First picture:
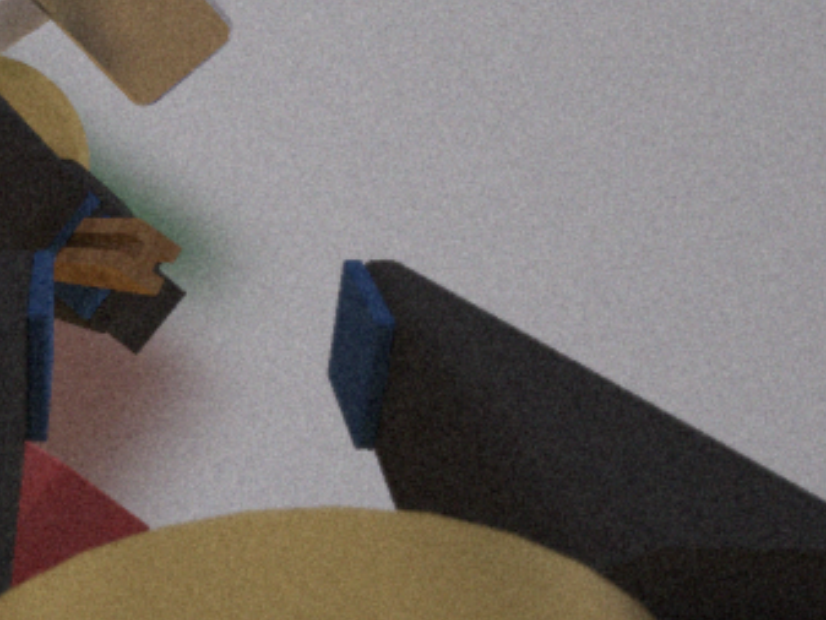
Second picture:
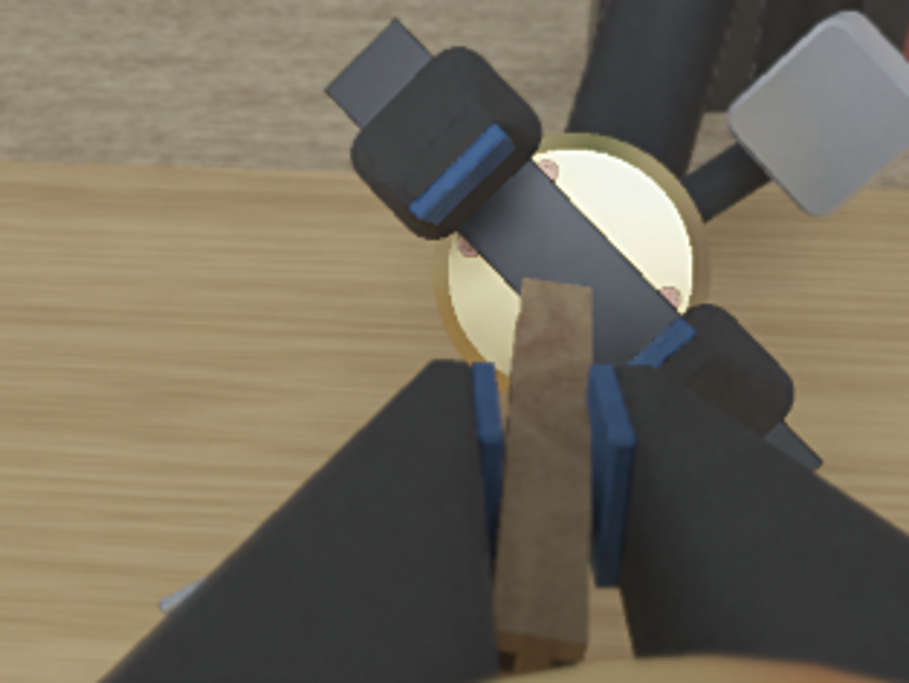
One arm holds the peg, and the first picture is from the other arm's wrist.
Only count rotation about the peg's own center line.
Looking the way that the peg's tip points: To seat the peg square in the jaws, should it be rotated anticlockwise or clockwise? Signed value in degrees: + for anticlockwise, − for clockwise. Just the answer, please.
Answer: 4
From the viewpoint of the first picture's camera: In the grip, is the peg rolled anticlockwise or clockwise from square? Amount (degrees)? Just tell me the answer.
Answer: 4 degrees anticlockwise
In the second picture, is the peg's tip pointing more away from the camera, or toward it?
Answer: away
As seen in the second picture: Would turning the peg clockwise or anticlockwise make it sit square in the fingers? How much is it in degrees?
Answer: 4 degrees anticlockwise
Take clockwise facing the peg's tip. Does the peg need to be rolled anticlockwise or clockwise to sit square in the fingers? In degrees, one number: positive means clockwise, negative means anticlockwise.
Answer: 4
